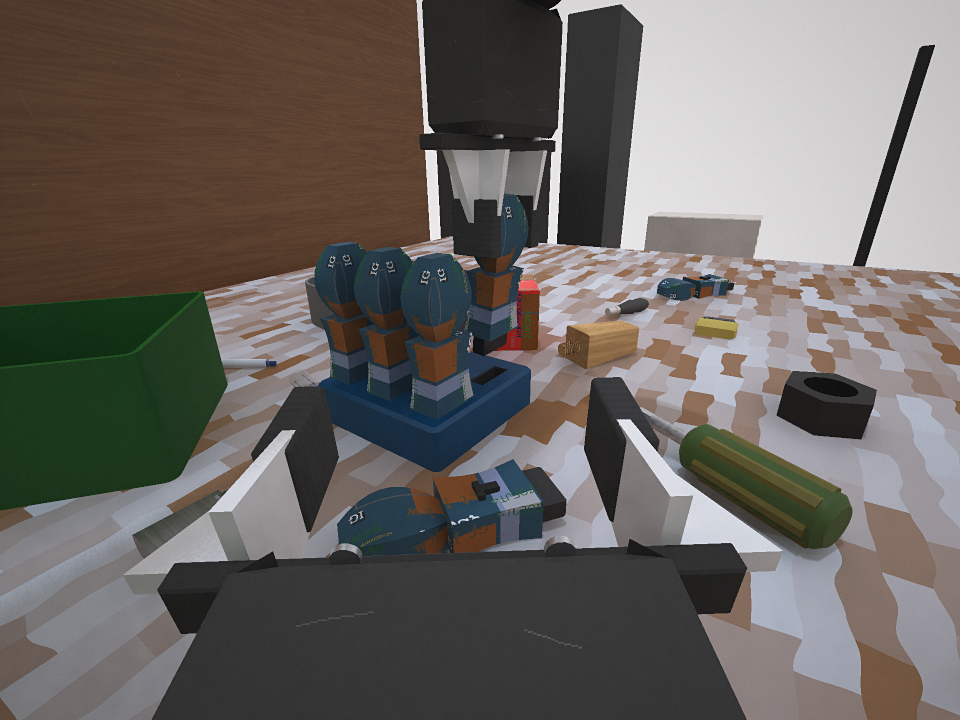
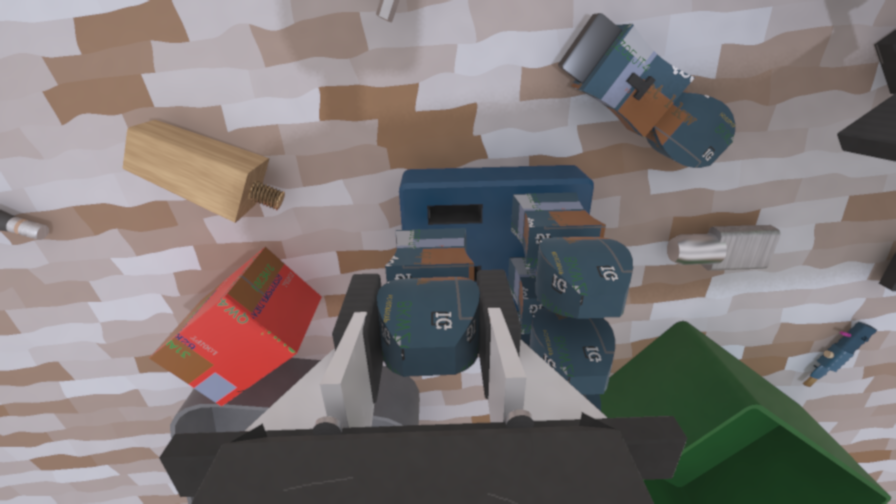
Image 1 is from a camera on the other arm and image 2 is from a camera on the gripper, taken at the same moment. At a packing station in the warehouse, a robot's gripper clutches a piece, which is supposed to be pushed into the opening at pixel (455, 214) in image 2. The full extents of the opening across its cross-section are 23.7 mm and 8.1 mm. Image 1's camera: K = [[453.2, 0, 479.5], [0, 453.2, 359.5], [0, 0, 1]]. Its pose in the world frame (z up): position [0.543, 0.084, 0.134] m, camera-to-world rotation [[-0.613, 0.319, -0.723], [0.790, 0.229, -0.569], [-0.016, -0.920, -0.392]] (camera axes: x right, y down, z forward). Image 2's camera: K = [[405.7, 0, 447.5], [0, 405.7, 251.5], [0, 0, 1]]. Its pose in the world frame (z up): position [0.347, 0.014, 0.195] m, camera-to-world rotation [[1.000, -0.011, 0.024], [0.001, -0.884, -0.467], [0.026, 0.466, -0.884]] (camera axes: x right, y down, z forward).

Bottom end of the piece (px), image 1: (489,348)
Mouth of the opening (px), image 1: (488,375)
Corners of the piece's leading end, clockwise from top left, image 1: (473,352), (495,340), (505,344), (483,356)
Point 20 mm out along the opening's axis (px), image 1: (488,342)
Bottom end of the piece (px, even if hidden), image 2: (431,239)
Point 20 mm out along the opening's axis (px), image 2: (457,233)
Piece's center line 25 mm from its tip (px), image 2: (431,262)
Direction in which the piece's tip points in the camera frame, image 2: [-0.03, -0.37, 0.93]
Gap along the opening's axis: 11.4 mm
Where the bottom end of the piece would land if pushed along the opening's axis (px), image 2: (432,229)
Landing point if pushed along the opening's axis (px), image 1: (489,366)
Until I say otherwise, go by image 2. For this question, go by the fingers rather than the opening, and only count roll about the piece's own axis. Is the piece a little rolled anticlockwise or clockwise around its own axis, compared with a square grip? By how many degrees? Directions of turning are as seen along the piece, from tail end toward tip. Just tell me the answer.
0 deg
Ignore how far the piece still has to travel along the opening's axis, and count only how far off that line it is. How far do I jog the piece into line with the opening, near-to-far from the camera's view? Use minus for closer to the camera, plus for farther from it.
-6.9 mm
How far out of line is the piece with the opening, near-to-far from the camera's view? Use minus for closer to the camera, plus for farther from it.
+6.9 mm
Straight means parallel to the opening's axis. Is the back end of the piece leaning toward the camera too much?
Yes
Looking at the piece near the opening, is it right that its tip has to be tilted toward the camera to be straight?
Yes
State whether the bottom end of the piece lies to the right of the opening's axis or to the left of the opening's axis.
Left
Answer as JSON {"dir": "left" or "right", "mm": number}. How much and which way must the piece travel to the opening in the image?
{"dir": "right", "mm": 10.9}
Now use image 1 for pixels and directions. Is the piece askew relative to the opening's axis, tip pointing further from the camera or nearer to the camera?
Further
